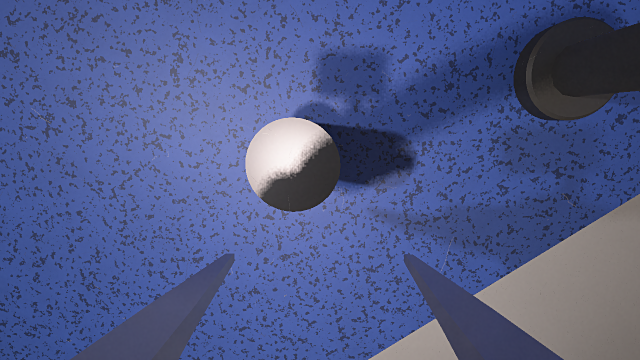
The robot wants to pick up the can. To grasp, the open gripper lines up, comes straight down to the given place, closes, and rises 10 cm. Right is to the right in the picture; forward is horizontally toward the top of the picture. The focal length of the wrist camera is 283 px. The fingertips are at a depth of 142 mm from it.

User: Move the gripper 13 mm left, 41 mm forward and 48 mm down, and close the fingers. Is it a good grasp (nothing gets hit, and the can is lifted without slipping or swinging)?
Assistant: Yes

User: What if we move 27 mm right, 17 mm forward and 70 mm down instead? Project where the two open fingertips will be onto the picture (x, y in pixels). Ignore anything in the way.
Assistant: (298, 191) and (414, 192)

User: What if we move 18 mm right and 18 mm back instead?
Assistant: (271, 289) and (437, 290)
